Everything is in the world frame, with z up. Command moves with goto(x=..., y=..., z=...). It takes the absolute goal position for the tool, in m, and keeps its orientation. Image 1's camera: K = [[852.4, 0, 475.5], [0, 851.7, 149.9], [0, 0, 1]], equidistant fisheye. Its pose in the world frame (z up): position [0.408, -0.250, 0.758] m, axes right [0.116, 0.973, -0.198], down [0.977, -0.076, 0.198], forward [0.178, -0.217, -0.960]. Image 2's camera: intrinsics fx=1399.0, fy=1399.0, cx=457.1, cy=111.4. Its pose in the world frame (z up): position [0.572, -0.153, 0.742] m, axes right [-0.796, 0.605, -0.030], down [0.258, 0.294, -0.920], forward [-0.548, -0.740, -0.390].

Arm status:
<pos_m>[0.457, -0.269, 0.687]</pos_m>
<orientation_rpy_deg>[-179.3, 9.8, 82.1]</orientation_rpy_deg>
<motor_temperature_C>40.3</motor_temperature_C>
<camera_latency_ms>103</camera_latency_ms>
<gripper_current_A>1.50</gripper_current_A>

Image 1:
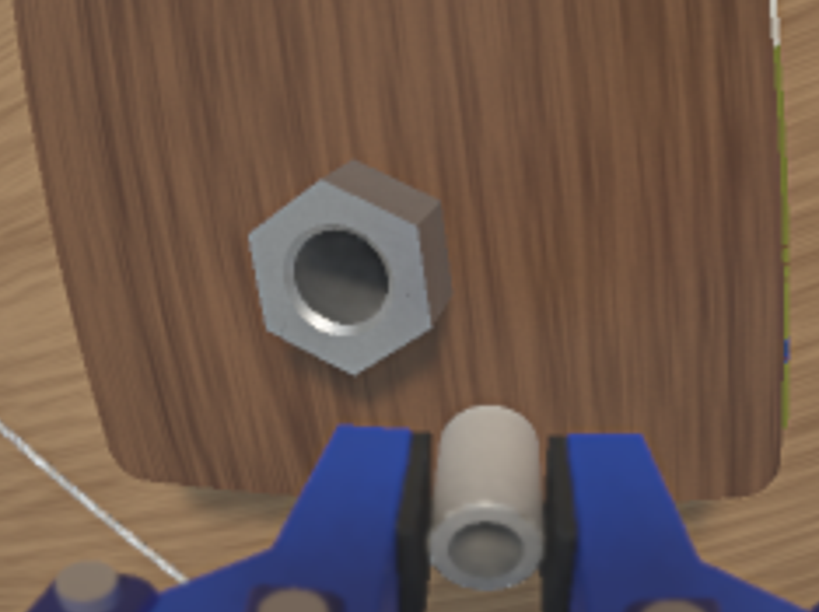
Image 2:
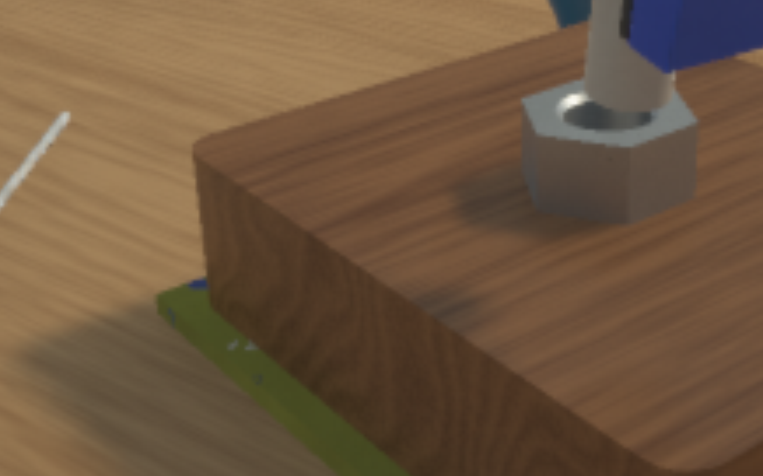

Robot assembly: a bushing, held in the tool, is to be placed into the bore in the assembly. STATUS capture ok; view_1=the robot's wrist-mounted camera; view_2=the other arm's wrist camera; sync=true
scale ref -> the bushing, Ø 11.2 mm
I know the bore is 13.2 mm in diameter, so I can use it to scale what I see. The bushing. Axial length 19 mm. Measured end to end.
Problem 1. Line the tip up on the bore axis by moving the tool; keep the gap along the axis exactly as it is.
goto(x=0.441, y=-0.290, z=0.687)
